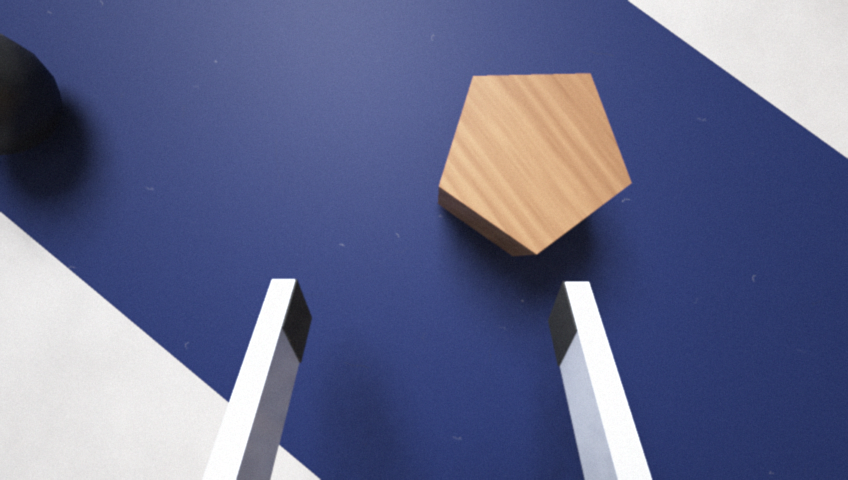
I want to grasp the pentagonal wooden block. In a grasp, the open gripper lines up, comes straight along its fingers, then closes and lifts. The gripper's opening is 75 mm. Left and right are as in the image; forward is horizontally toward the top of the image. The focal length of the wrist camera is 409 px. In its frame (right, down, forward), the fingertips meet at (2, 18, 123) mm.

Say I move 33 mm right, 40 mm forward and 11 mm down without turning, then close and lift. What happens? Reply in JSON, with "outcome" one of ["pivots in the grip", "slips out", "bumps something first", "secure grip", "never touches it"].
{"outcome": "secure grip"}

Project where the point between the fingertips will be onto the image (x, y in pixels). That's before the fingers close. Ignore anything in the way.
(529, 176)
